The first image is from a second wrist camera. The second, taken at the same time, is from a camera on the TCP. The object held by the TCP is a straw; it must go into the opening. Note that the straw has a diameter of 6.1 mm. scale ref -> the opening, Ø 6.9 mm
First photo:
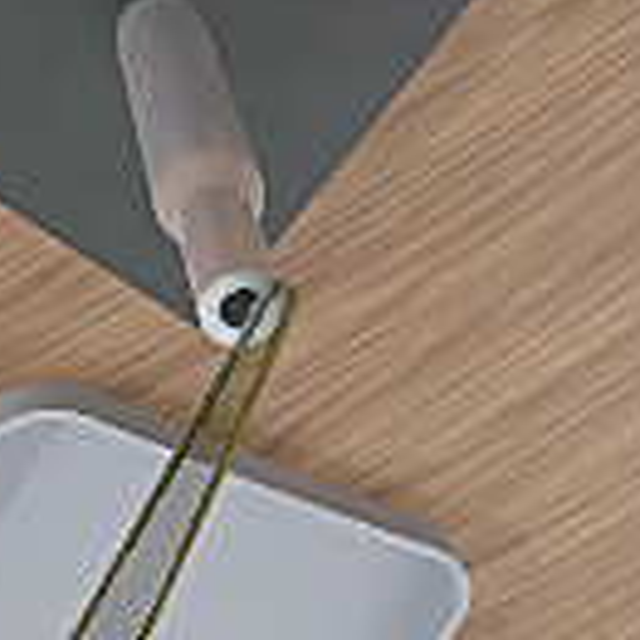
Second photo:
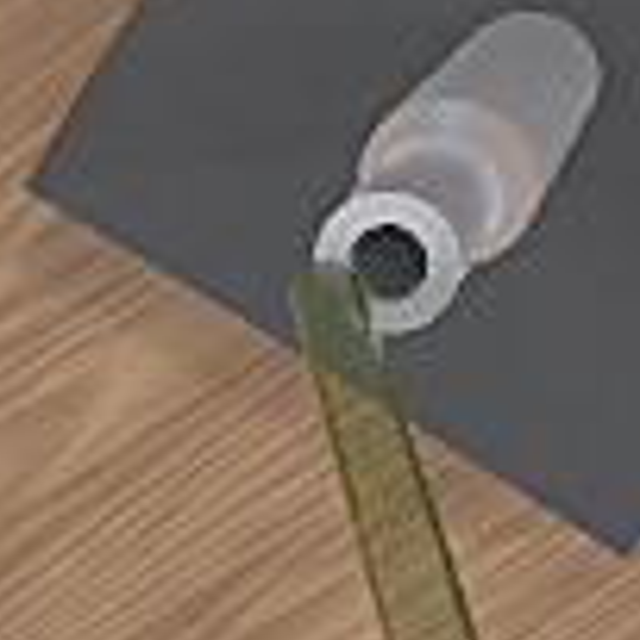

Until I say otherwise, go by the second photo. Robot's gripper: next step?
Swing the straw's back end 16° left and 13° toward the top of the picture, pivoting on its tip. Shift the straw 5 mm right and 2 mm toward the top of the picture. Then guide it straight in.
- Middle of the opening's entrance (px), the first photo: [242, 309]
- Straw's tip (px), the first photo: [279, 299]
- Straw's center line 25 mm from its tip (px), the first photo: [258, 344]
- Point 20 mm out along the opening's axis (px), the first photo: [261, 375]
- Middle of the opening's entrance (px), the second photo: [387, 263]
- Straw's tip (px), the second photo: [325, 291]
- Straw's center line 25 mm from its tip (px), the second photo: [364, 421]
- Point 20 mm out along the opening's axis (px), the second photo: [348, 315]
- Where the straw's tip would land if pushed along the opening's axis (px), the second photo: [327, 288]
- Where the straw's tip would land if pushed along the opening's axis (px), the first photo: [278, 295]
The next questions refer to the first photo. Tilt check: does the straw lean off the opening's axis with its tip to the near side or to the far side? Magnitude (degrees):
17° to the far side
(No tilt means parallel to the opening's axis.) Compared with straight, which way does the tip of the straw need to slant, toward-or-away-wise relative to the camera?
Toward the camera
